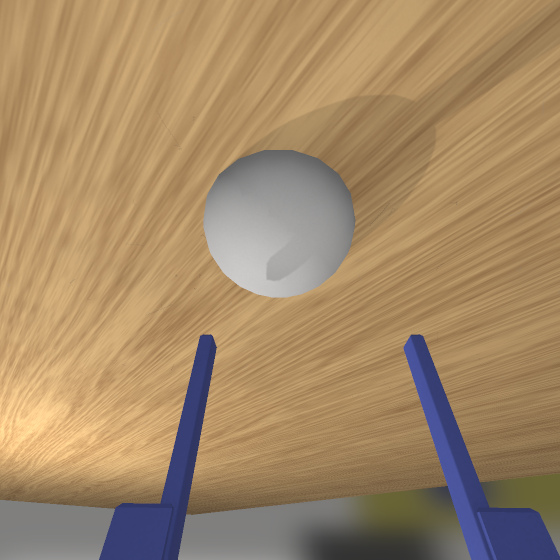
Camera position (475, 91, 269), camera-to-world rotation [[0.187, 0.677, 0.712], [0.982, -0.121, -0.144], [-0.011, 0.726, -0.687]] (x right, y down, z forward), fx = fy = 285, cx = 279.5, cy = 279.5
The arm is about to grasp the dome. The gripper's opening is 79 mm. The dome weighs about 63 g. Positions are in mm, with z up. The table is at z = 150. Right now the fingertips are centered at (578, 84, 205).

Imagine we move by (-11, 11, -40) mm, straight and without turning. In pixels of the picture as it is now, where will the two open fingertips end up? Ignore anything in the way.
(243, 253) and (408, 252)

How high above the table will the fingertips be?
15 mm

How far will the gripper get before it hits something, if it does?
About 28 mm
